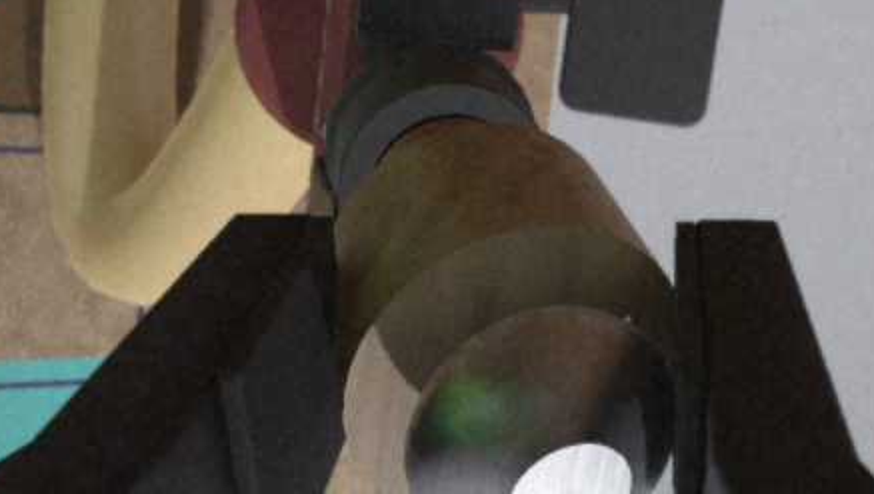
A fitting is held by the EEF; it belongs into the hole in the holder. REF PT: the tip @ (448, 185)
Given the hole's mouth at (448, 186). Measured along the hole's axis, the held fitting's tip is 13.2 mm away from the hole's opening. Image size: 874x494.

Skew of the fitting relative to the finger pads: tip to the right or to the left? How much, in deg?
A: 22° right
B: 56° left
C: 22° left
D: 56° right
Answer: C
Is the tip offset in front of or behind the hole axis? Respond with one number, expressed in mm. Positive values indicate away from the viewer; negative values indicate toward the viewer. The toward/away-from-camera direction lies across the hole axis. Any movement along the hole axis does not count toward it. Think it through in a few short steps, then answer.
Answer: Tip at (448, 185), hole at (448, 186)
Gap along the axis ≈ 13.2 mm
Pushed straight in, it lands at (436, 152)
Its miss has a component of 36.6 px toward the viewer
Scale that way ≈ 7.03 px/mm
Offset = 36.6 / 7.03 = 5.2 mm
Final answer: -5.2
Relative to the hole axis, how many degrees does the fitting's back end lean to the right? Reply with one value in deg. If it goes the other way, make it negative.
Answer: 1
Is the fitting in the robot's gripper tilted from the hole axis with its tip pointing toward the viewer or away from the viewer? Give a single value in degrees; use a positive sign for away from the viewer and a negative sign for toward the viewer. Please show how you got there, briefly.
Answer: If it were straight, the fitting would be seen about 21° from end-on
It's seen about 30° from end-on
Its back end leans 30 - 21 = 9° away from the viewer, so its tip points toward the viewer
Final answer: -9
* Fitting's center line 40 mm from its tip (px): (533, 403)
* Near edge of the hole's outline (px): (424, 118)
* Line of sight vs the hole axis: 21°
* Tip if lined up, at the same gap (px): (461, 222)
